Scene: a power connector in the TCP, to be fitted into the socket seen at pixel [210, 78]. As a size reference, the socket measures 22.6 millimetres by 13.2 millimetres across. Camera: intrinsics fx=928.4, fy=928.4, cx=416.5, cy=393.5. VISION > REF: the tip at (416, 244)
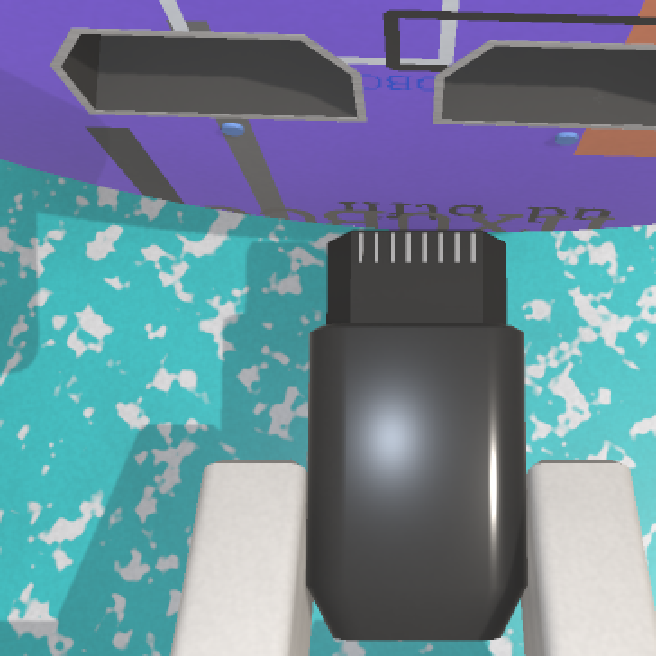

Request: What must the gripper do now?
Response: Shift the power connector 20.6 mm to the left and 41.5 mm toward the viewer. Then push it straight in.

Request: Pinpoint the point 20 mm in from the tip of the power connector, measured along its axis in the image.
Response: (416, 403)

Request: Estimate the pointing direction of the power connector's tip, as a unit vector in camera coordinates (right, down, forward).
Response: [0.00, -0.99, 0.11]

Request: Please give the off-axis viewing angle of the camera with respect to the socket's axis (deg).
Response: 65

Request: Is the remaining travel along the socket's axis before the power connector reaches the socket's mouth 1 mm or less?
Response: yes

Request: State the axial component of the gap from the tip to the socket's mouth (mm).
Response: 0.5

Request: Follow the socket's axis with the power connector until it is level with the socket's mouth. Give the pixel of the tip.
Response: (417, 240)
